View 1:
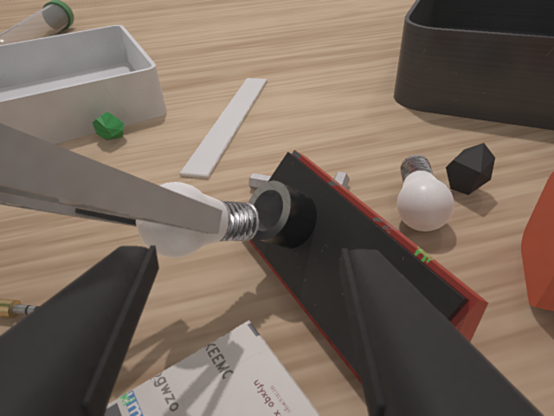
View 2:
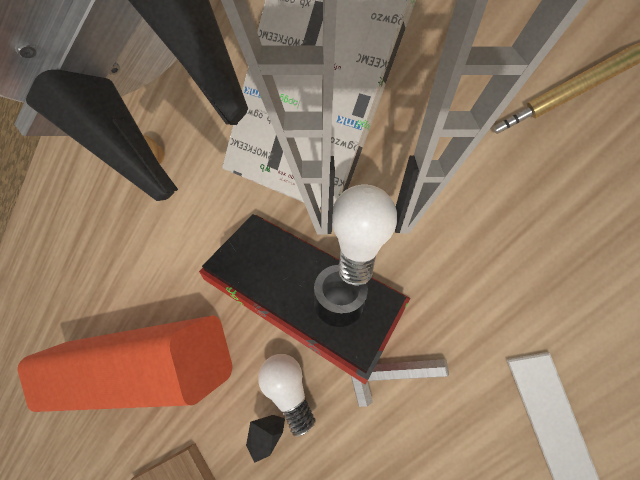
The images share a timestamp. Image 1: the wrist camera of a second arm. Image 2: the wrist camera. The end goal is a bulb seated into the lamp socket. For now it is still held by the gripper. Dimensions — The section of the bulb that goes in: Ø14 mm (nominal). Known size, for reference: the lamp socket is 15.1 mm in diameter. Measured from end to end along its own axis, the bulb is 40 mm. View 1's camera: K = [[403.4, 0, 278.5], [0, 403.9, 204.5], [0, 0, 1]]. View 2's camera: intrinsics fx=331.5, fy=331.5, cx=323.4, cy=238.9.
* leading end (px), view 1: [246, 221]
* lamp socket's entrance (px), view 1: [266, 210]
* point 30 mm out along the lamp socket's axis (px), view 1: [199, 183]
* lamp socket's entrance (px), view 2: [341, 287]
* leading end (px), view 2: [355, 273]
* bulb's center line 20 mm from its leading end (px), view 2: [360, 236]
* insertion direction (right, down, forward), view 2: [-0.02, 0.57, 0.82]
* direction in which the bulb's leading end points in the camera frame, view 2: [-0.04, 0.74, 0.67]
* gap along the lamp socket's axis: 2.9 mm
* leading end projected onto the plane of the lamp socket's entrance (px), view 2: [354, 276]
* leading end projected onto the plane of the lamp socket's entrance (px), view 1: [252, 223]
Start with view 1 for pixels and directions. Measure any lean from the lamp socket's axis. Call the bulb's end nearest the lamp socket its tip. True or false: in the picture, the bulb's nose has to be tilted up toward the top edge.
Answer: False
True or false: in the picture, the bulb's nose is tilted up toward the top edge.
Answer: True
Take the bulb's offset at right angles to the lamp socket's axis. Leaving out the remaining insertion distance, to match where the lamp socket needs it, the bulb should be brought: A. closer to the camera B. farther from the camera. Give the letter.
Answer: A
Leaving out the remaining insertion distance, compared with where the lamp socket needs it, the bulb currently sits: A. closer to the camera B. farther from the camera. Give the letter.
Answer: B
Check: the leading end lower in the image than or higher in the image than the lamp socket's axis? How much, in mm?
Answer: 6.3 mm lower
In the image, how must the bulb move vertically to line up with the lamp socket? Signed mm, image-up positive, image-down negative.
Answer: +6.3 mm
